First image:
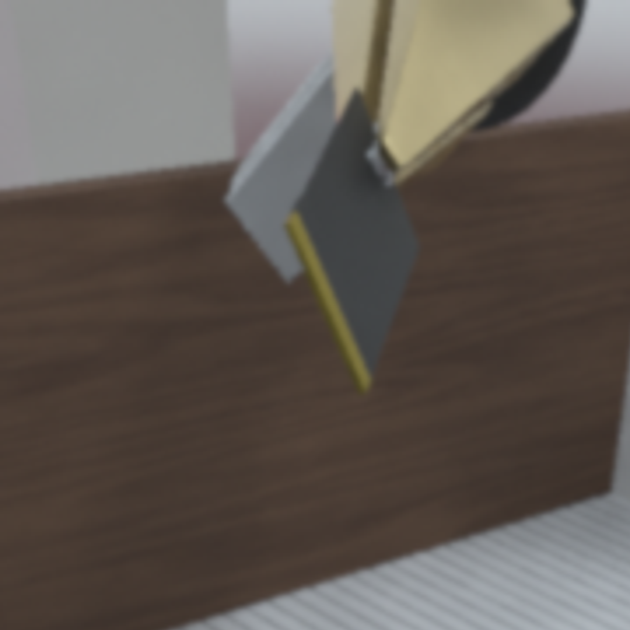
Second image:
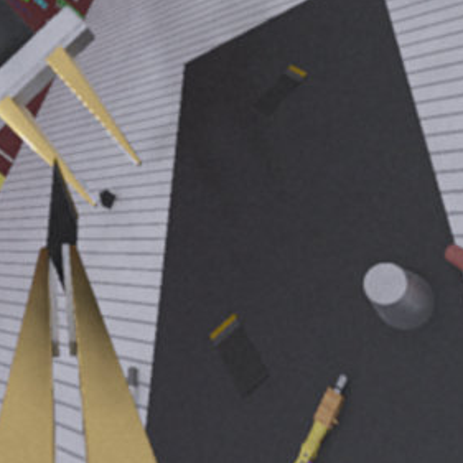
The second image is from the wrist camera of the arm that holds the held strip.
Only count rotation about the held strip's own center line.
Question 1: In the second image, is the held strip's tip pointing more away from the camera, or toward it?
away

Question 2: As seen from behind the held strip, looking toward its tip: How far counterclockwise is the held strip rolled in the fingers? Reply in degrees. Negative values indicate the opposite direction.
17

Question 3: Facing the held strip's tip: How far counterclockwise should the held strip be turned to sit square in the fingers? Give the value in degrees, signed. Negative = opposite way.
17

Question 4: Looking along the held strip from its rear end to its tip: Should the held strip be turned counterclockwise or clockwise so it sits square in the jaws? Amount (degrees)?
clockwise, 17 degrees

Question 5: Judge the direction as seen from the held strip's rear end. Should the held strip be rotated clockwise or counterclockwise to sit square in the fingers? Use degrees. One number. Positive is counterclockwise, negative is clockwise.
-17
